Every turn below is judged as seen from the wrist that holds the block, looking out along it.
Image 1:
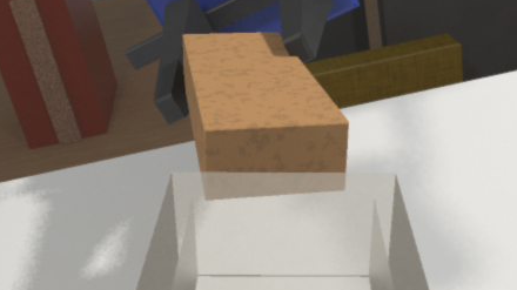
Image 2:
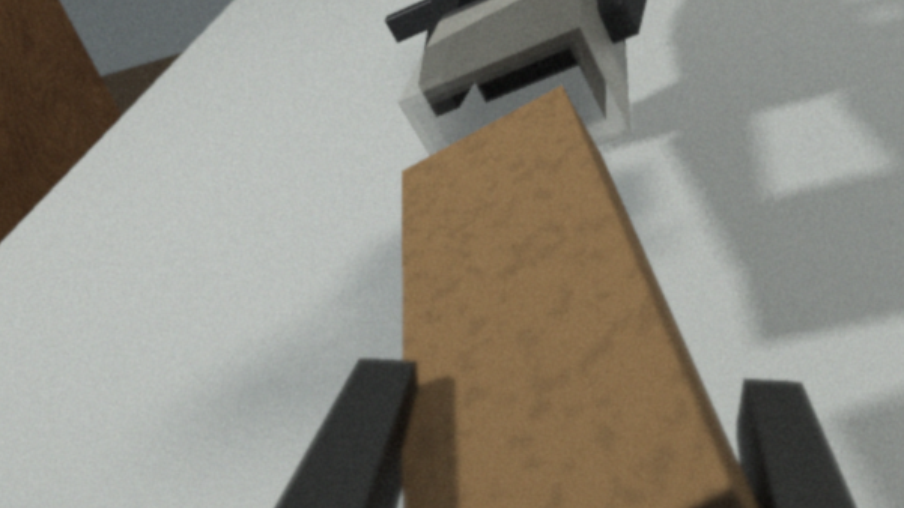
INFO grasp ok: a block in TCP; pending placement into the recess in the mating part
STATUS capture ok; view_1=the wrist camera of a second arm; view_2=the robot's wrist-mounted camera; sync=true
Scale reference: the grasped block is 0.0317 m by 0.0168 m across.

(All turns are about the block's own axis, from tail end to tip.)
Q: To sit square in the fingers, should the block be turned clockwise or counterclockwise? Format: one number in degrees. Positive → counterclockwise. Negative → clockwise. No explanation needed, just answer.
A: -29
